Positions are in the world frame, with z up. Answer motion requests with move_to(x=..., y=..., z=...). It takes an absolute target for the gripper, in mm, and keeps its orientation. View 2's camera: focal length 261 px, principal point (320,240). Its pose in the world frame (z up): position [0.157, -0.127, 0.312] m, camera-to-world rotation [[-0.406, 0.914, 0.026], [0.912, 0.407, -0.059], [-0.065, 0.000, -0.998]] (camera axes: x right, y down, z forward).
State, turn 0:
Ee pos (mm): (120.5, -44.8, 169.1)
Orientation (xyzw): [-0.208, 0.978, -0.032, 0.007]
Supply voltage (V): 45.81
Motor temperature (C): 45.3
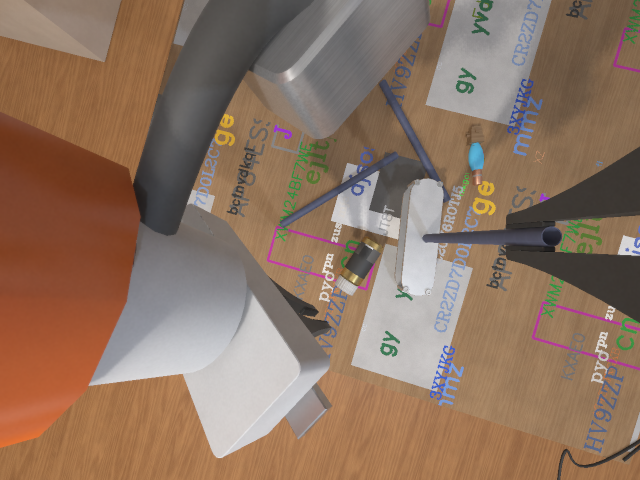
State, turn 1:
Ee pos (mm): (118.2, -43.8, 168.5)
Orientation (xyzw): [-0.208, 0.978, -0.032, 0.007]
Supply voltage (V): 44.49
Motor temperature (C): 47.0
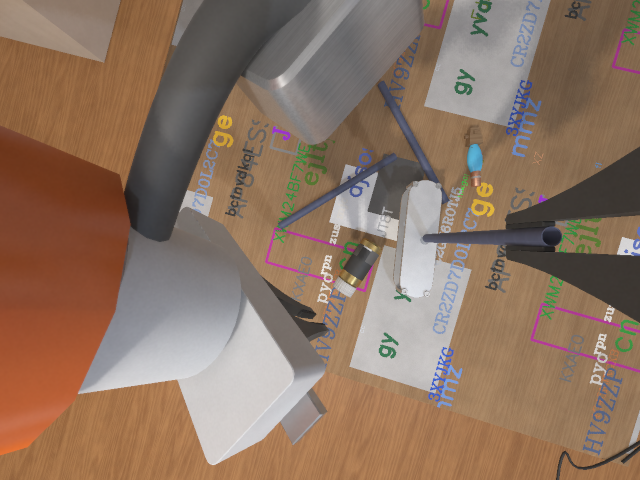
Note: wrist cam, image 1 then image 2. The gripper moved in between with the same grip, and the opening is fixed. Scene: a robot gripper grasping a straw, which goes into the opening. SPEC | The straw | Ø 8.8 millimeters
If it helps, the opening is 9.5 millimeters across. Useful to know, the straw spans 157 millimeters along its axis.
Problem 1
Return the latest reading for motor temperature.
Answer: 47.0 C
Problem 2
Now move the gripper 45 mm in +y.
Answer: move_to(x=118.2, y=1.2, z=168.5)
